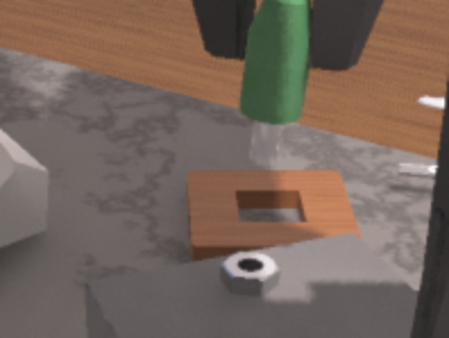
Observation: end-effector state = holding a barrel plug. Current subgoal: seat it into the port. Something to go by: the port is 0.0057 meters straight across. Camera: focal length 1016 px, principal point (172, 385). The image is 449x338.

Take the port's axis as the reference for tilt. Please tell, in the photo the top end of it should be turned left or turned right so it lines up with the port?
left

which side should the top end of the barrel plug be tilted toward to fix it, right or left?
left

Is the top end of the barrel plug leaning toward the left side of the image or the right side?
Right side

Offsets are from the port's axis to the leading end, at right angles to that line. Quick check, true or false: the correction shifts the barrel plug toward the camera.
True

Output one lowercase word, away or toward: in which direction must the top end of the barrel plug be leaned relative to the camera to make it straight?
away

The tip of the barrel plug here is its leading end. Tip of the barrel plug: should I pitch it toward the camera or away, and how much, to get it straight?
Toward, 3°

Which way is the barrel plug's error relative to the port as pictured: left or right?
Right
